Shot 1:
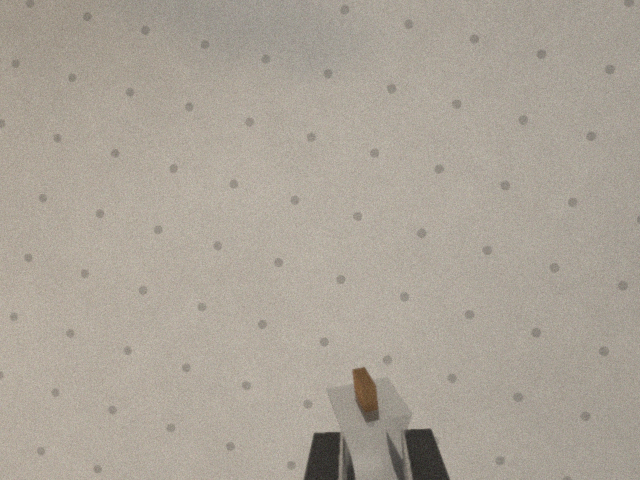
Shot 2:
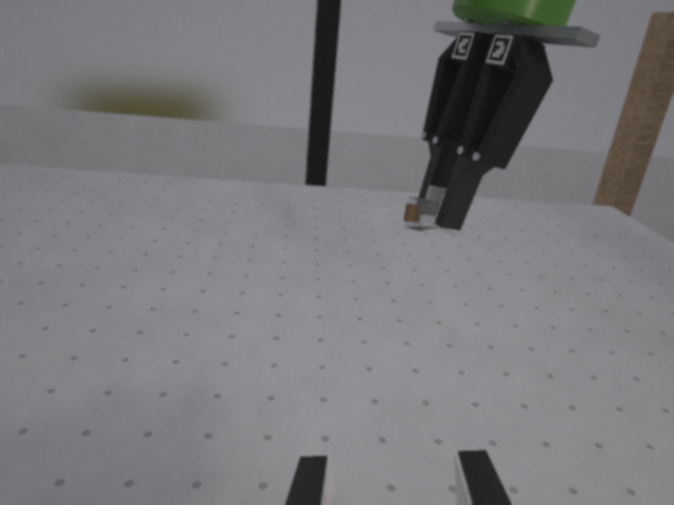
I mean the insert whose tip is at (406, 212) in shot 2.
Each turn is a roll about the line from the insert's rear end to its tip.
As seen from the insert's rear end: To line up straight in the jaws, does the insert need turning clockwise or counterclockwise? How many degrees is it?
14 degrees counterclockwise
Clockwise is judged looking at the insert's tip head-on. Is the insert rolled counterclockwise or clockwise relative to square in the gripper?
Counterclockwise
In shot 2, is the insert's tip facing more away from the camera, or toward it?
Toward
